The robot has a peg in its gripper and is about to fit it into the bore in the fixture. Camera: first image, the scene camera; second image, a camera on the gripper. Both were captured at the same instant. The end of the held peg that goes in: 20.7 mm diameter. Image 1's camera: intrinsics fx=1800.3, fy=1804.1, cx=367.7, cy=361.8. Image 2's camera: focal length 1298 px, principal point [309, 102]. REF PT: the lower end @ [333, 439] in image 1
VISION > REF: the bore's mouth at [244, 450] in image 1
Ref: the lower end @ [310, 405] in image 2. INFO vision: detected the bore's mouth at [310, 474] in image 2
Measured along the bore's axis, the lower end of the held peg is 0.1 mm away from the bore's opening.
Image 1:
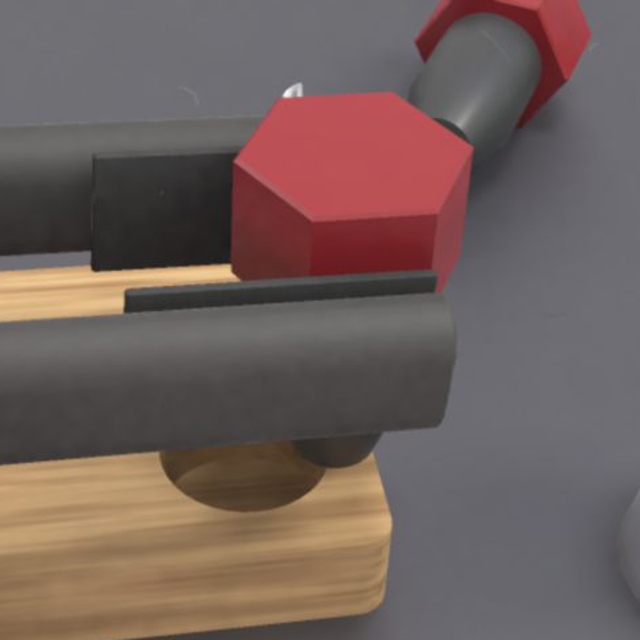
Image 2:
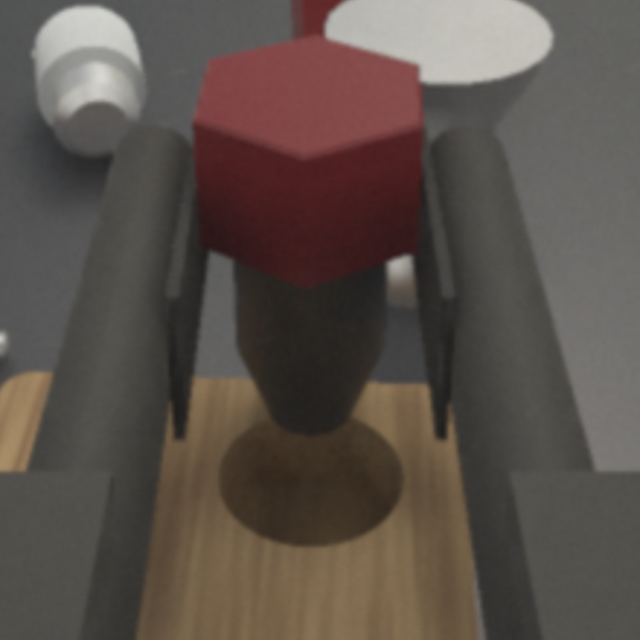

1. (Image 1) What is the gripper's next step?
Shift the peg 12.8 mm left and 3.3 mm to the near side. Then guide it straight in.
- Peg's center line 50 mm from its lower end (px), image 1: [354, 158]
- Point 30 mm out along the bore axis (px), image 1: [249, 290]
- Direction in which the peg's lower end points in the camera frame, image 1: [-0.07, 0.75, 0.66]
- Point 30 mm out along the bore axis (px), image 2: [310, 294]
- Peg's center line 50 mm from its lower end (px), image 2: [310, 97]
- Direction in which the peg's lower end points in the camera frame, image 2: [0.00, 0.87, 0.49]
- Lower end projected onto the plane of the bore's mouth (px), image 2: [310, 406]
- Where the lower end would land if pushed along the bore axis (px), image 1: [333, 439]
